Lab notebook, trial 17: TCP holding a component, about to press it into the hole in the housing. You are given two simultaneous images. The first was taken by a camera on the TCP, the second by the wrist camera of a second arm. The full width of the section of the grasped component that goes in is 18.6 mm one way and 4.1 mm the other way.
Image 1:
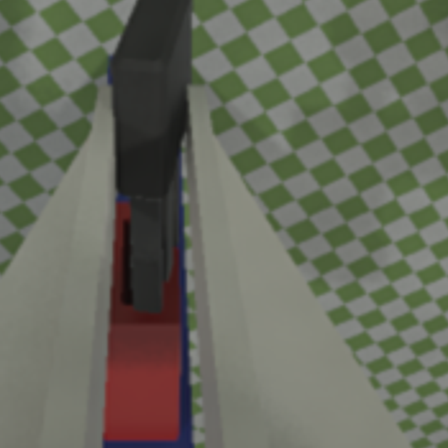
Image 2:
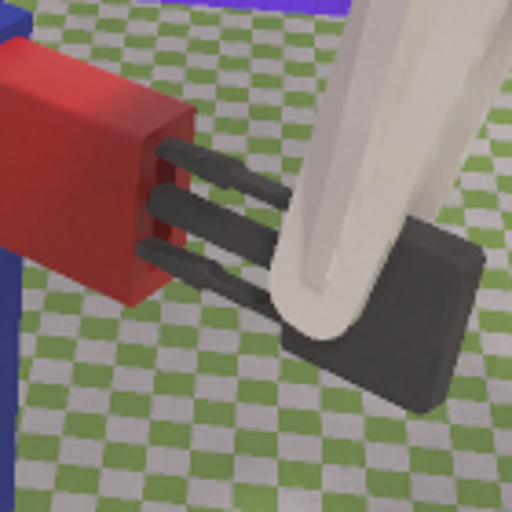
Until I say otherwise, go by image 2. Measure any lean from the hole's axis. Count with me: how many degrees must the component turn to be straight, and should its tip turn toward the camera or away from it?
2 degrees, away from the camera.
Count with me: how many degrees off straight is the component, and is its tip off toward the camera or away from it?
2 degrees, toward the camera.
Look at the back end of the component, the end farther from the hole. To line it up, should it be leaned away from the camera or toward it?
Toward it
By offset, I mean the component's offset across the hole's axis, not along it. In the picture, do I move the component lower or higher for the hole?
Move it lower in the picture.
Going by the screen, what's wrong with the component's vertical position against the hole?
It's high
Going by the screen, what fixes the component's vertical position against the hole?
Bring it lower
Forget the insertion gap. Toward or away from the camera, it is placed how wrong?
Too much toward the camera
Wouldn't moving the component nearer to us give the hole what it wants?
No
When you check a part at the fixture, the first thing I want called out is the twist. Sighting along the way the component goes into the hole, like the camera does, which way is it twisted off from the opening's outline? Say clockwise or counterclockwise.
clockwise
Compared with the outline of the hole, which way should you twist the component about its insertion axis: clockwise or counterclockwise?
Twist it counterclockwise.
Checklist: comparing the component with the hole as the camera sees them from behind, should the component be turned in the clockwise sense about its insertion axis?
No
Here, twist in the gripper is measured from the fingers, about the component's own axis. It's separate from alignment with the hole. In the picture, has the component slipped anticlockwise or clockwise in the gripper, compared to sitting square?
clockwise
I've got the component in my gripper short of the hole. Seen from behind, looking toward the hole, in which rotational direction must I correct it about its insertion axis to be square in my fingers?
Counter-clockwise
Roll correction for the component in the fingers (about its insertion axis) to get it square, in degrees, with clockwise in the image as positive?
-11°
